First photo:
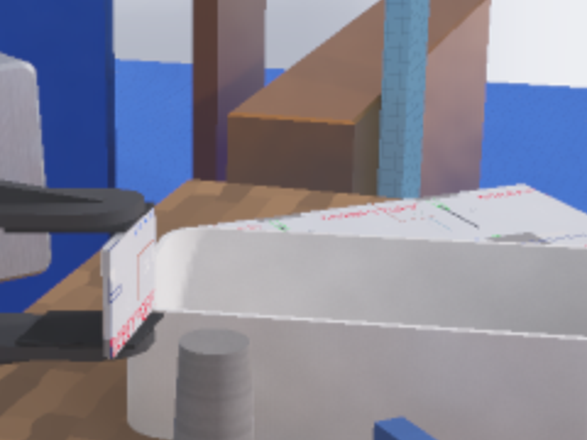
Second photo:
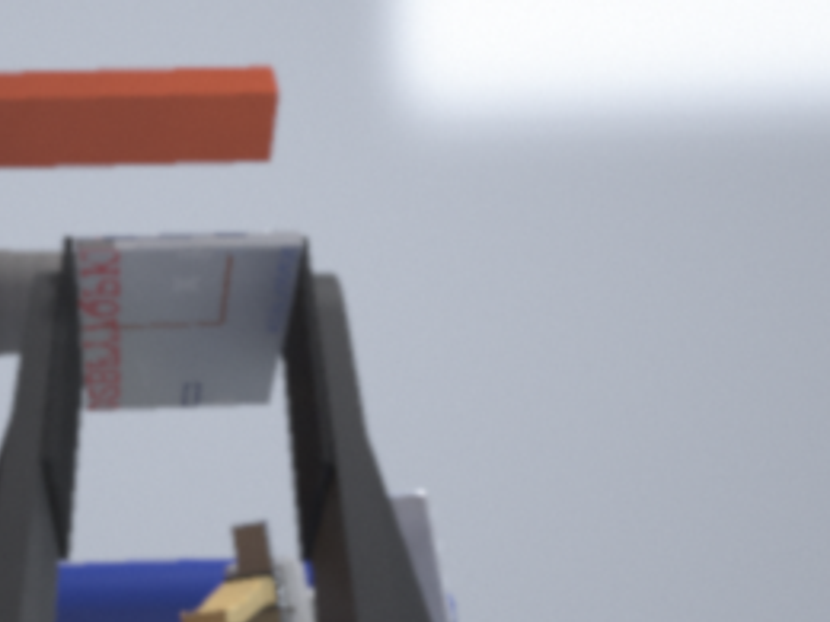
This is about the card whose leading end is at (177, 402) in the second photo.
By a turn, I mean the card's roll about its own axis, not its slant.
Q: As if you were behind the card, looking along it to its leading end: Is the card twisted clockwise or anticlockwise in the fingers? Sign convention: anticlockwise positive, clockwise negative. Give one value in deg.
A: 4
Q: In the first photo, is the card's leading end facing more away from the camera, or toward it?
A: toward
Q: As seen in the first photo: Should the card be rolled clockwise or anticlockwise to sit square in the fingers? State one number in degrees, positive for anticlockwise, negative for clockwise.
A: 4
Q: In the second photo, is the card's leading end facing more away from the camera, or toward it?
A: away
